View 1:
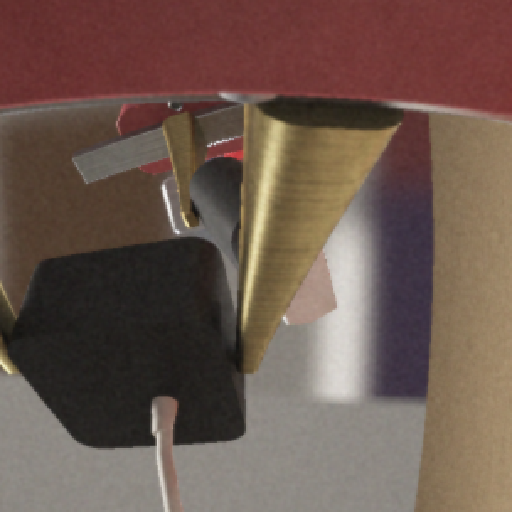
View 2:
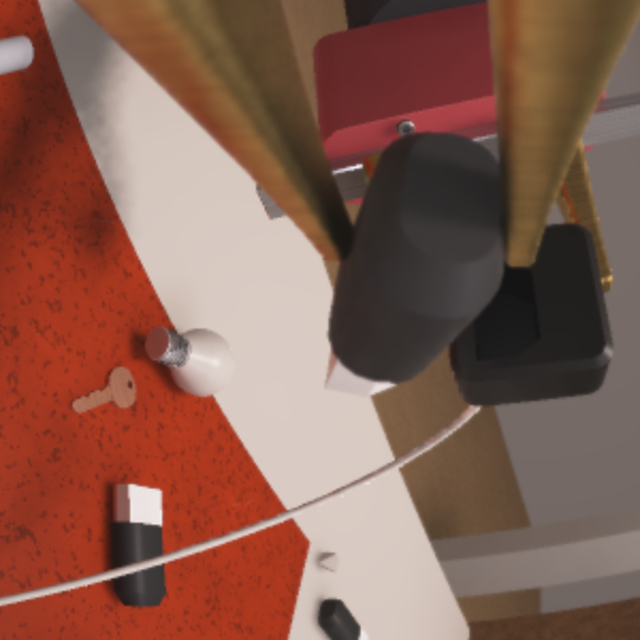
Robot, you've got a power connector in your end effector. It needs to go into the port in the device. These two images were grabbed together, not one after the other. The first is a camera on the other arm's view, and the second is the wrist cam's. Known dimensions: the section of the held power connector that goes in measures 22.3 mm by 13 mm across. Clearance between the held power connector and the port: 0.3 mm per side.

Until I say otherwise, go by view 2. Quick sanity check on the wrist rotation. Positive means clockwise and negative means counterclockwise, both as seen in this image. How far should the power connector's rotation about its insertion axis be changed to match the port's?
-8.4°

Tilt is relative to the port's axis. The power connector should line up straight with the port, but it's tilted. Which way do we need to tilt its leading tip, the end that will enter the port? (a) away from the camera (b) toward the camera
b

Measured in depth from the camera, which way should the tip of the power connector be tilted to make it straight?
Toward the camera

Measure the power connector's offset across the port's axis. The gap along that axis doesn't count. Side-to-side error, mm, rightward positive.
-27.9 mm

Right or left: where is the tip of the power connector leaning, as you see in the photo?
left

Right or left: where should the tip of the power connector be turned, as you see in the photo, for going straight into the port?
right

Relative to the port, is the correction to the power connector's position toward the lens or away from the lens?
Away from the lens

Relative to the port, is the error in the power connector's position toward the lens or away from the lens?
Toward the lens

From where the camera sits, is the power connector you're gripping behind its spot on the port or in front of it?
In front
